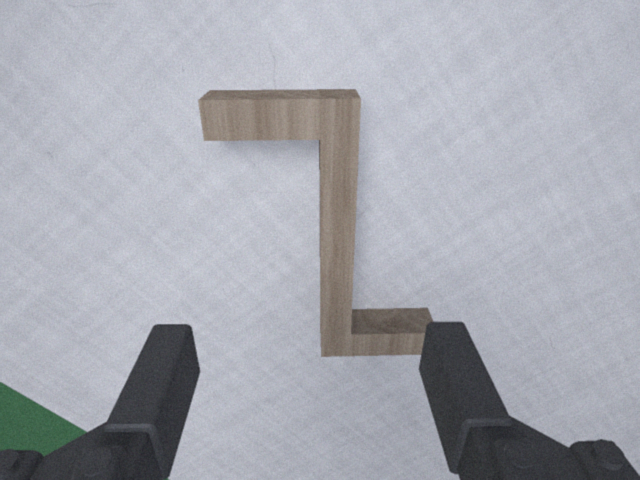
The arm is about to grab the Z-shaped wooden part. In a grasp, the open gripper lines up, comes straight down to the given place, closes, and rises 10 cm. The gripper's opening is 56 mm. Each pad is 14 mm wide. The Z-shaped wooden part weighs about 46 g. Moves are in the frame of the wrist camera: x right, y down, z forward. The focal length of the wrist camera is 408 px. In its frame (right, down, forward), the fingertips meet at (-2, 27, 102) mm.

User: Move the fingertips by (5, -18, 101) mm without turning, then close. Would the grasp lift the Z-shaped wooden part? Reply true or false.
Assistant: true

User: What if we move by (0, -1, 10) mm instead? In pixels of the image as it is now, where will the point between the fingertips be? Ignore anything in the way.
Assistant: (311, 334)

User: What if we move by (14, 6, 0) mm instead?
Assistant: (364, 370)

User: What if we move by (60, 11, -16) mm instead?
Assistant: (592, 421)

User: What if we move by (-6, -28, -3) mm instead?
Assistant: (284, 235)

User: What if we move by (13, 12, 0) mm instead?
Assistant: (364, 397)

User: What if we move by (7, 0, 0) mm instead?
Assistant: (337, 348)
